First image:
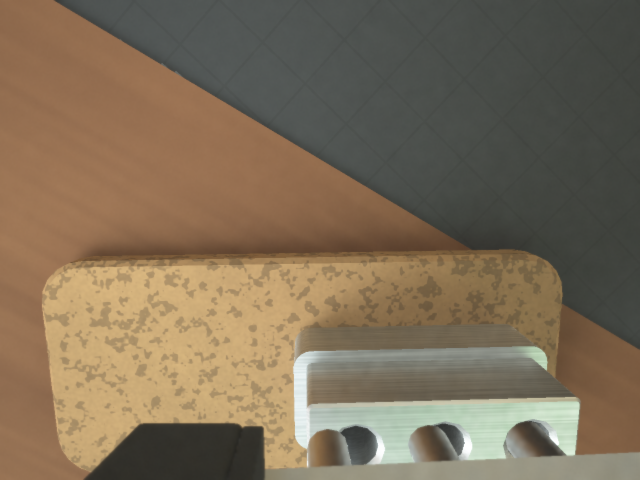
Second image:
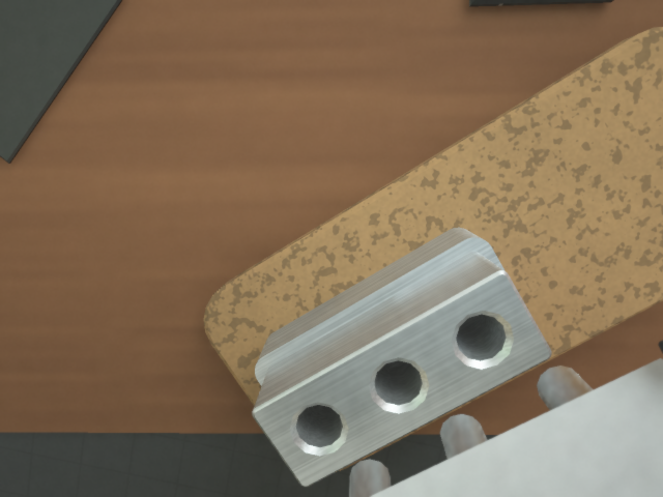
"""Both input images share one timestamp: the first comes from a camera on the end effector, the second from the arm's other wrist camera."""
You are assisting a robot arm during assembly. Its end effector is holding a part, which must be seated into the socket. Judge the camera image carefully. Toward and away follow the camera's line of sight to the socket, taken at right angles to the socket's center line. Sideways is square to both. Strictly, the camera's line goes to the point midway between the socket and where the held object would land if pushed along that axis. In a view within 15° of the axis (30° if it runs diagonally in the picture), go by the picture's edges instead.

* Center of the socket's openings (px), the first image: [444, 447]
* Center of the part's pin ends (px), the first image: [427, 443]
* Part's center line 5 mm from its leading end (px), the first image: [441, 471]
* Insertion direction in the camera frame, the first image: [-0.03, -0.17, 0.98]
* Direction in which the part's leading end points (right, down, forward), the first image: [-0.07, -0.17, 0.98]
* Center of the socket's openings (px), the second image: [398, 385]
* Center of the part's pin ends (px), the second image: [461, 433]
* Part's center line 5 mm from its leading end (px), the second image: [471, 461]
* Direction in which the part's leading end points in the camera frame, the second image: [0.06, -0.20, 0.98]
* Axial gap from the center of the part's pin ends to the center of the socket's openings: 7 mm
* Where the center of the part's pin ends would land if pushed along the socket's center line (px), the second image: [448, 402]
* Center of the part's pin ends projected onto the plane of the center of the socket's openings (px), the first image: [414, 412]
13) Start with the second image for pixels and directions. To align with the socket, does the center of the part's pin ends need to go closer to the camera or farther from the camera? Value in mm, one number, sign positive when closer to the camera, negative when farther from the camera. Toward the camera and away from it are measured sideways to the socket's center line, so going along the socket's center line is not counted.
4
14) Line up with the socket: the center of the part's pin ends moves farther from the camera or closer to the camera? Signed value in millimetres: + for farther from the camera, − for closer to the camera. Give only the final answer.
-4
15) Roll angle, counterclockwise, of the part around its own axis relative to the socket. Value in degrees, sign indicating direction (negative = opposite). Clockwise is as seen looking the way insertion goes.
-0.5
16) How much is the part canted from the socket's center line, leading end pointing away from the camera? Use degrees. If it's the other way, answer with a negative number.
-0.4
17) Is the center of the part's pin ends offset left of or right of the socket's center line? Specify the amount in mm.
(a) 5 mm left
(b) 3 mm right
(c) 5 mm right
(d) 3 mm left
c
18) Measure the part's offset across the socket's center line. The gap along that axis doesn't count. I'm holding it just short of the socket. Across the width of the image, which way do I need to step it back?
To the left.
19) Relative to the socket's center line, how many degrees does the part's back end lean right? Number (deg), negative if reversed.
-2.0
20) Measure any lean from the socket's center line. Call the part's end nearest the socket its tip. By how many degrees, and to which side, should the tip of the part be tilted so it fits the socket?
2.0° to the left
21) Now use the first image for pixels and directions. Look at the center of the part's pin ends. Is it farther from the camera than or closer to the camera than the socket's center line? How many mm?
Closer, 7 mm
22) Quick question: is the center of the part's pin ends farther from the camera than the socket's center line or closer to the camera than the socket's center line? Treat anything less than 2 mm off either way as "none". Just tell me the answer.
Closer
